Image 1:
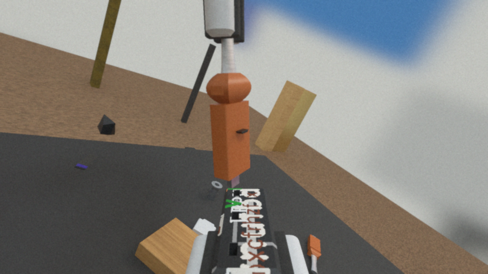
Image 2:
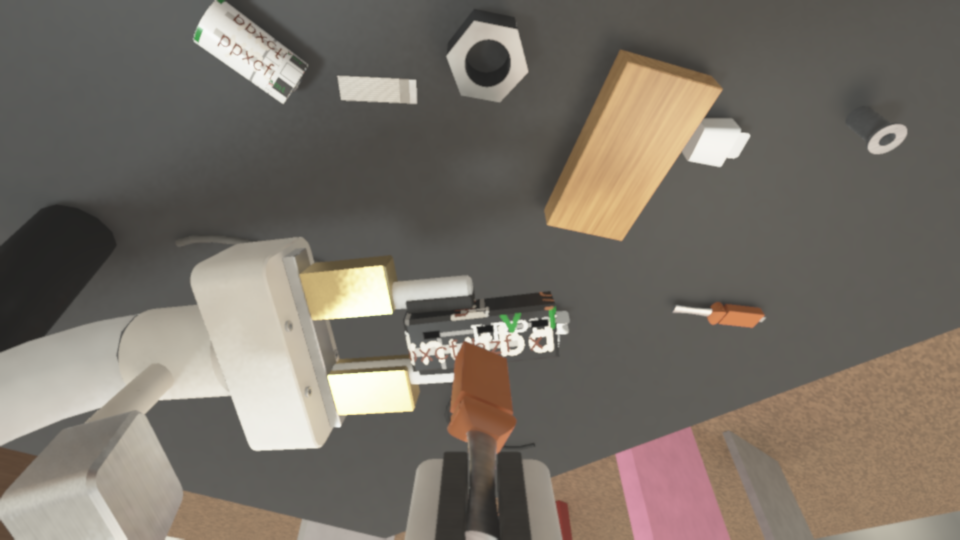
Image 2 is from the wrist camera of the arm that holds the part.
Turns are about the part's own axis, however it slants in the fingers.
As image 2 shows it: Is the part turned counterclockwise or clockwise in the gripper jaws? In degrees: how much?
26 degrees clockwise
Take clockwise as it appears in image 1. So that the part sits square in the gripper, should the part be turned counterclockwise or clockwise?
counterclockwise
